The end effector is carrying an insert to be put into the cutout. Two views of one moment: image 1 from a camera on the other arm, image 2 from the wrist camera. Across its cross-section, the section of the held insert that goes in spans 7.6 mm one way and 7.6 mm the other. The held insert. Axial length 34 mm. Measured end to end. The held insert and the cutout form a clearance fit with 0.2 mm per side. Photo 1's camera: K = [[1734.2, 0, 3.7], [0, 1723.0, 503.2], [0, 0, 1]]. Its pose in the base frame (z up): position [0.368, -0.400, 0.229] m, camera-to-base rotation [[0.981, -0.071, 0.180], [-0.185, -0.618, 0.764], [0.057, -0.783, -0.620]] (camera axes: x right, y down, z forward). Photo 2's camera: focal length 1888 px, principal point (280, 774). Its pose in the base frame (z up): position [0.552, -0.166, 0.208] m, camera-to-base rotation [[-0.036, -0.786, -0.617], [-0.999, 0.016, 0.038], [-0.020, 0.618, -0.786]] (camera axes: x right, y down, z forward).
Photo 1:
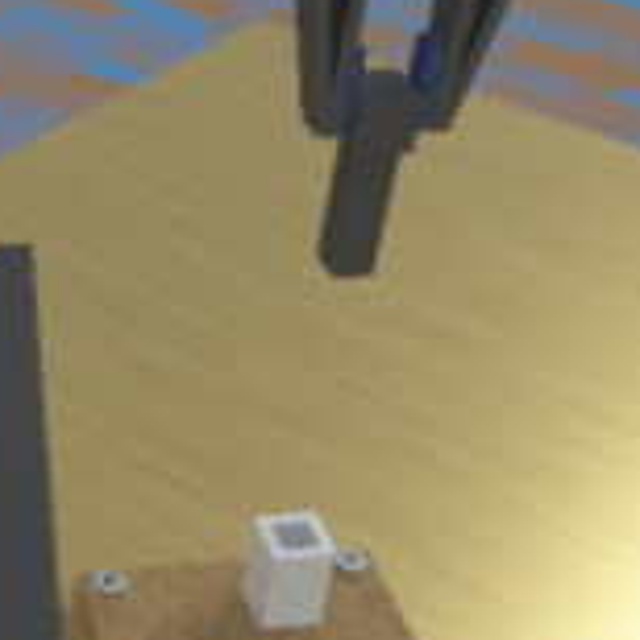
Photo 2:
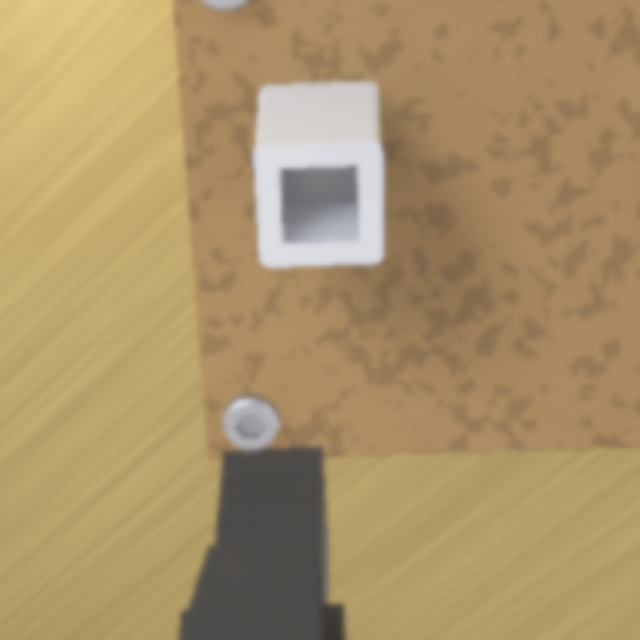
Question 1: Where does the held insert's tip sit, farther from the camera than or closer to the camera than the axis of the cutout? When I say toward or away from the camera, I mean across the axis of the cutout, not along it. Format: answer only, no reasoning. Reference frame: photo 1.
Farther
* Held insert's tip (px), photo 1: (344, 267)
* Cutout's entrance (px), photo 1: (295, 535)
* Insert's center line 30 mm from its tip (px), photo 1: (377, 105)
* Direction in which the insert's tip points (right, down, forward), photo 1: [-0.06, 0.78, 0.62]
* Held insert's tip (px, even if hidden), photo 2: (276, 489)
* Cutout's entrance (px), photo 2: (319, 205)
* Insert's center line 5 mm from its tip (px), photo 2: (275, 523)
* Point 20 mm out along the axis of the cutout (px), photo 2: (318, 288)
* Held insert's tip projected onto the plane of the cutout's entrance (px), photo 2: (289, 205)
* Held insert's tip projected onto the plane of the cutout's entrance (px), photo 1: (290, 525)

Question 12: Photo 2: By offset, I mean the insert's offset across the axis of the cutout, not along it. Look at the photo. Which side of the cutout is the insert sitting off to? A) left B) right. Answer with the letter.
A

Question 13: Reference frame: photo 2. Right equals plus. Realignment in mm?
3.1 mm
